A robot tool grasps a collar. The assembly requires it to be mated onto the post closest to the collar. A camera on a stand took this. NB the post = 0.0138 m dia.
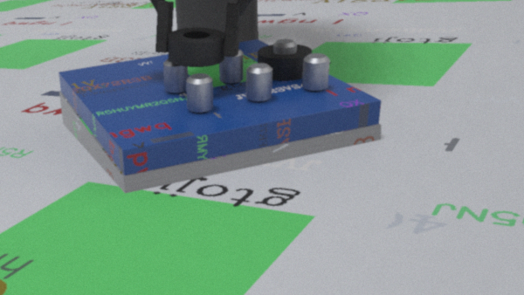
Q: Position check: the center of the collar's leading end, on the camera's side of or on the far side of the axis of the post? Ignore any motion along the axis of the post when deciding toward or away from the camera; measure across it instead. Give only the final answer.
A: camera's side
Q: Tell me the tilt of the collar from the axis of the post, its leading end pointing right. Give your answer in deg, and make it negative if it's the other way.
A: -3
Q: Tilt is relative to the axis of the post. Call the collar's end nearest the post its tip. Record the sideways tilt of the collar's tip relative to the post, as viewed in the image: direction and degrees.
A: Left, 3°
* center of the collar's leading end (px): [196, 58]
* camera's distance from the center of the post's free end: 39.9 cm
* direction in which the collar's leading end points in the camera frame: [0.03, 0.88, 0.48]
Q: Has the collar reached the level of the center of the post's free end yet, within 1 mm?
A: yes
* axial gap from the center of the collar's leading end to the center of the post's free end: 0.8 mm
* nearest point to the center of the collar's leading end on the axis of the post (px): [175, 58]
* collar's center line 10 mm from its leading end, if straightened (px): [195, 40]
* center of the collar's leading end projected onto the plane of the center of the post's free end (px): [196, 60]
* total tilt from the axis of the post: 3 deg
